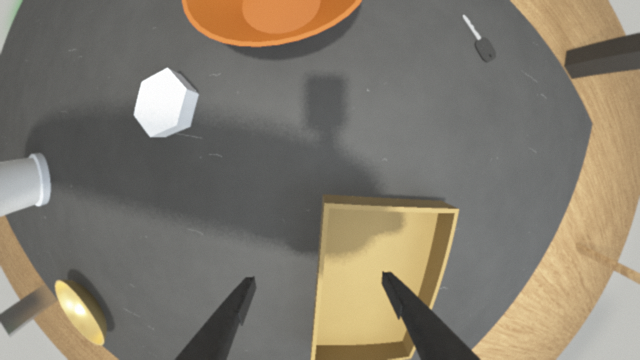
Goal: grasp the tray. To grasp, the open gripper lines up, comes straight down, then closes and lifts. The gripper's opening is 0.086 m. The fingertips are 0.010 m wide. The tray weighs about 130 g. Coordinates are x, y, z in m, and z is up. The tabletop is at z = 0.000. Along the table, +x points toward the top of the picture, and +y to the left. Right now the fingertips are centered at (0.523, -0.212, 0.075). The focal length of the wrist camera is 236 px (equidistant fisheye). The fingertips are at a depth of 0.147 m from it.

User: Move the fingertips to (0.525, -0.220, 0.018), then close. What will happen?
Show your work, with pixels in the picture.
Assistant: Open fingertips: (277, 246) and (373, 242)
Their height above the table: 0.018 m
Way in: clear.
The fingers overlap it by 0.014 m from their tips.
Width at the pads: 0.004 m
Once gripped, the pads press on it head-on.
Weight: about 130 g
Center of mass: (374, 290), 0.081 m horizontally from the middle of where it's gripped
The pads can hold that.
Answer: It's held firmly, and lifts cleanly.

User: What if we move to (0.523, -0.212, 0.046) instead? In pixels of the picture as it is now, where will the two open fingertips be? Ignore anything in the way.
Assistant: (263, 262) and (372, 258)

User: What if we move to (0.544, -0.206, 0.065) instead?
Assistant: (247, 248) and (372, 244)

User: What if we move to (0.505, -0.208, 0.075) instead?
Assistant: (252, 301) and (373, 298)

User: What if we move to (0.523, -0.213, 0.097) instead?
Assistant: (249, 301) and (392, 295)
